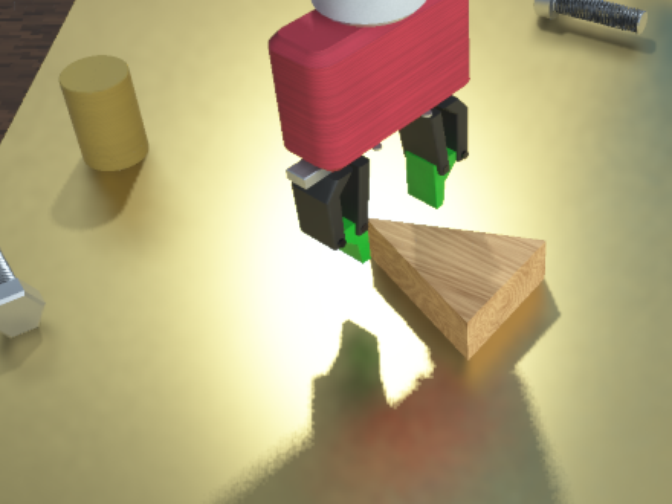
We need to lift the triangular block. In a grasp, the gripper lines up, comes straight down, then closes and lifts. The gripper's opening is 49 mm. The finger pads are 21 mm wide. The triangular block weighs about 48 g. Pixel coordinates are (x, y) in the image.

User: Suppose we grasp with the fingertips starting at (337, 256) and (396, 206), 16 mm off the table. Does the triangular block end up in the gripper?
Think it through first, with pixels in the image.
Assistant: Way in: clear.
The fingers overlap it by 10 mm from their tips.
Width at the pads: 7 mm
Once gripped, the pads press on it about 20° from head-on.
Weight: about 48 g
Center of mass: (458, 277), 53 mm horizontally from the middle of where it's gripped
The pads can hold that.
Answer: Yes.
